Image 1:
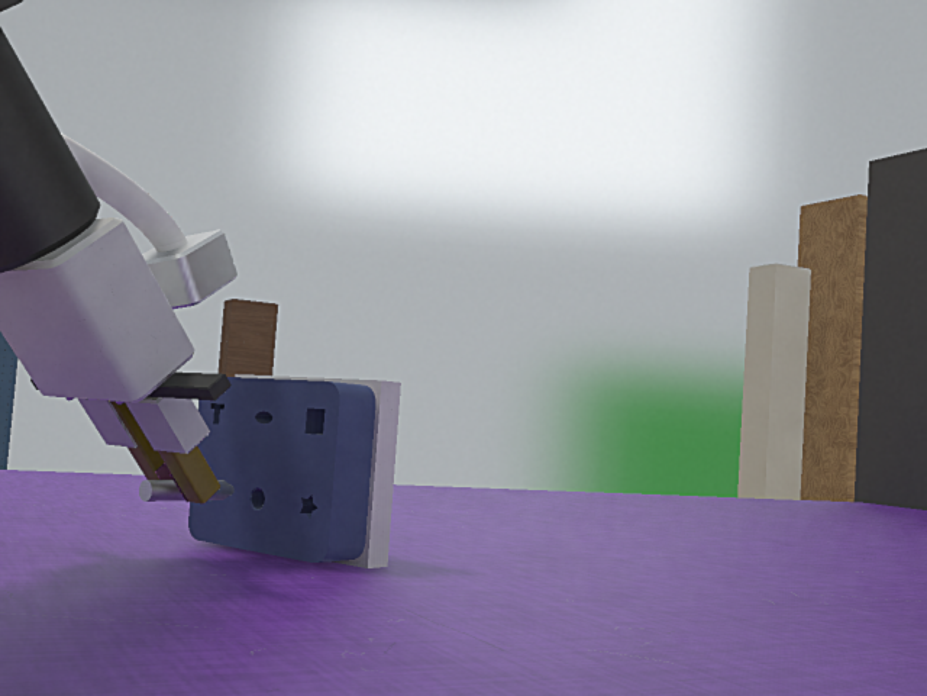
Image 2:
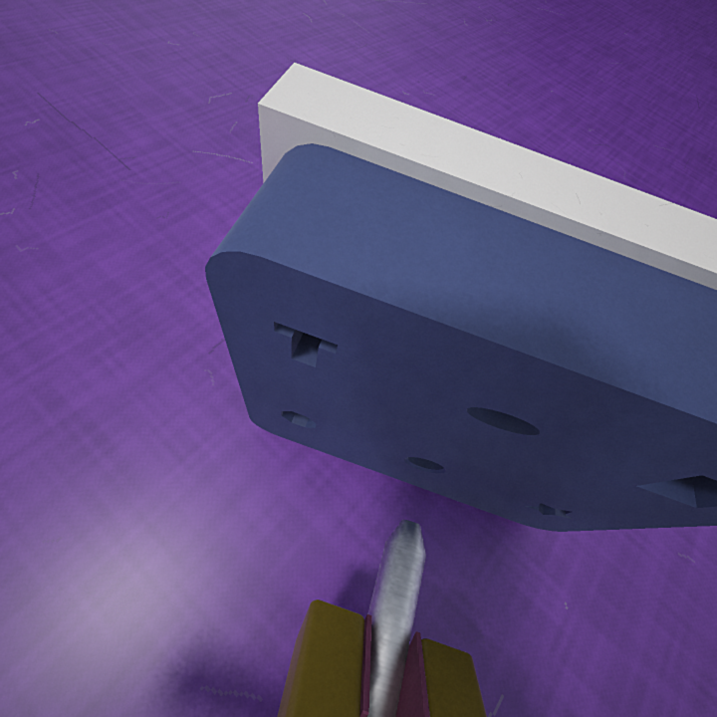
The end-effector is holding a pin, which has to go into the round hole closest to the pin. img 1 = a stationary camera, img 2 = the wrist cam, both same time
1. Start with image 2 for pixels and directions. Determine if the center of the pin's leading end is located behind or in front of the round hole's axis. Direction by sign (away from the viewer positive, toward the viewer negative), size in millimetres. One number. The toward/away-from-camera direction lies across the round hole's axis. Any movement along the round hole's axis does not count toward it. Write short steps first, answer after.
Image 2: tip at [411, 522], round hole at [424, 465]
Image 1: tip at [231, 490], round hole at [257, 498]
Let g be the gap along the axis, d the offset away from image 2's camera, and s the offset to the right in image 2
s ≈ -0.3 mm
In image 2 it looks 12.3 mm out along the axis: 0.96 g + 0.27 d = 12.3
In image 1 it looks -4.1 mm across the axis (down is positive): 0.99 d - 0.17 s = -4.1
Solving: g = 14.0 mm, d = -4.2 mm
=> -4.2
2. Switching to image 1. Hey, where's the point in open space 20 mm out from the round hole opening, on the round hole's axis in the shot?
[221, 499]
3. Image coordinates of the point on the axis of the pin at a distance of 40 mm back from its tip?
[154, 490]
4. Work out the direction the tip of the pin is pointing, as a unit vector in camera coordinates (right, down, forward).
[0.61, 0.10, 0.78]
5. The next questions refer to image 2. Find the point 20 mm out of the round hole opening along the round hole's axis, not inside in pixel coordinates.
[405, 554]
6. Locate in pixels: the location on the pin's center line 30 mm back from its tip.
[372, 701]
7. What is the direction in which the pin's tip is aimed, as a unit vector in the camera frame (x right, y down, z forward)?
[0.30, -0.83, 0.48]
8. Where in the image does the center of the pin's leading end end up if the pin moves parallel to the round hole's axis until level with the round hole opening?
[424, 460]
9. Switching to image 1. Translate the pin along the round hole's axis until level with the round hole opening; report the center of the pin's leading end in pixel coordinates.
[255, 489]
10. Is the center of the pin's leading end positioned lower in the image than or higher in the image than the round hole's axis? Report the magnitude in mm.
higher, 4.0 mm
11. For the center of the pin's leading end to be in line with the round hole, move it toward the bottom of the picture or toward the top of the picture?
down
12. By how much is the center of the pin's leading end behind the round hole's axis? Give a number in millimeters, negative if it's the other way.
1.0
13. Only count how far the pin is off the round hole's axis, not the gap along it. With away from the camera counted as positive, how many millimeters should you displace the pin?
-1.0 mm
